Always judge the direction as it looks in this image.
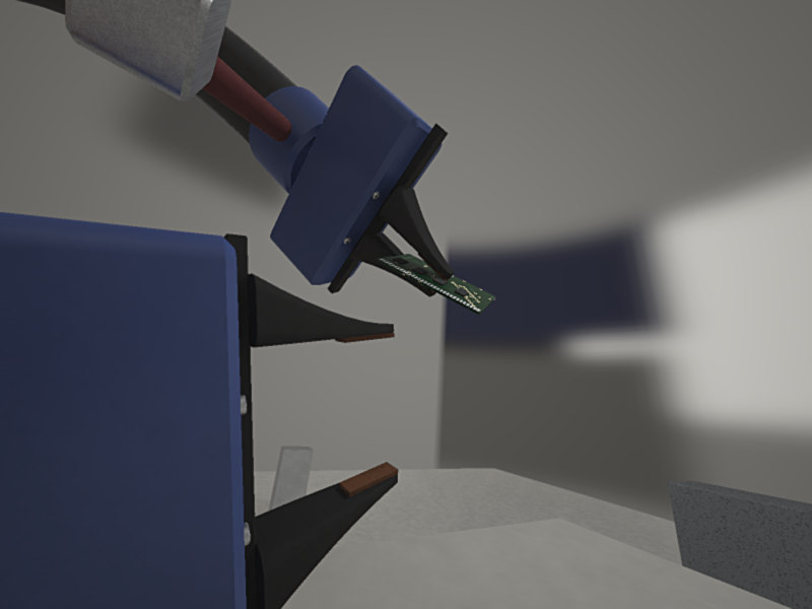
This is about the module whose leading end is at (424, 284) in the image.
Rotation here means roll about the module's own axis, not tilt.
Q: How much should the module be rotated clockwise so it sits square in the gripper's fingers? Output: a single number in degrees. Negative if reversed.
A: 19

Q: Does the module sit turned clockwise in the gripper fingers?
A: No
